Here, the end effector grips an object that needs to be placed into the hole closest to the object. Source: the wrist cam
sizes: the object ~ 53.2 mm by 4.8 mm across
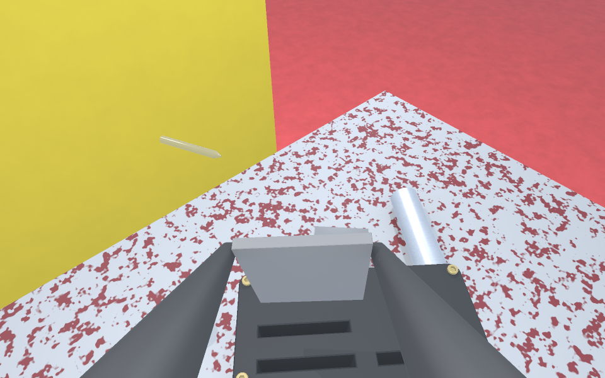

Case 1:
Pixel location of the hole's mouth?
[304, 328]
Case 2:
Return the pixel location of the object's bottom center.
[311, 296]
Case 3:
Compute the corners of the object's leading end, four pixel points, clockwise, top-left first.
[261, 294], [362, 290], [363, 299], [260, 302]
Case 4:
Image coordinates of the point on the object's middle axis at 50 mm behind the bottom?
[303, 255]
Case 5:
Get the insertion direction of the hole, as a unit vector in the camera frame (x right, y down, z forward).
[0.00, 0.66, 0.75]
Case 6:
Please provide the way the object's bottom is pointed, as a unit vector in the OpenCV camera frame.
[0.08, 0.58, 0.81]
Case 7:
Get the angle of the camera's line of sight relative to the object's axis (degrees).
19°
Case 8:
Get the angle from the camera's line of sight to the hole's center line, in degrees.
20°
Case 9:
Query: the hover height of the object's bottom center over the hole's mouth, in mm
35.9 mm
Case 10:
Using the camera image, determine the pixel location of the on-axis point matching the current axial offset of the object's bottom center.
[304, 303]
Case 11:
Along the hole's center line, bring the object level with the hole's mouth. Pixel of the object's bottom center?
[310, 322]
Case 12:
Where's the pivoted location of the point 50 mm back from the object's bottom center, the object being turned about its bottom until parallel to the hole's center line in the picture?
[313, 244]
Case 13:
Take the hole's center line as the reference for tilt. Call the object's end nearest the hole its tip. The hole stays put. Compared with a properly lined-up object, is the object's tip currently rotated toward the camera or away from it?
The tip is rotated 6° away from the camera.
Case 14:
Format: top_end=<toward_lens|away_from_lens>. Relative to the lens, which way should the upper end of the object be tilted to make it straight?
top_end=away_from_lens
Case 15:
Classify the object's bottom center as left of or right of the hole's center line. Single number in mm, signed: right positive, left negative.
3.5
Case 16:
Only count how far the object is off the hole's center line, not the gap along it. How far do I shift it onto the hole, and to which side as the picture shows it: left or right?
3.5 mm to the left
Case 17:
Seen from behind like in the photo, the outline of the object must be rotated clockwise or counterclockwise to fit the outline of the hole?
counterclockwise
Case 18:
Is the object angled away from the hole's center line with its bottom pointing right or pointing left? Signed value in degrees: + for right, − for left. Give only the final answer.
4
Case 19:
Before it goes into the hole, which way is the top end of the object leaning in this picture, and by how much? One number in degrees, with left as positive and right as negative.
4°
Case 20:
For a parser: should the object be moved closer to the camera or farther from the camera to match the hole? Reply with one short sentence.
It should be moved closer to the camera.
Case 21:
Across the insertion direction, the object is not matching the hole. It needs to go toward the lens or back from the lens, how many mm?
Toward the lens, 3.6 mm.
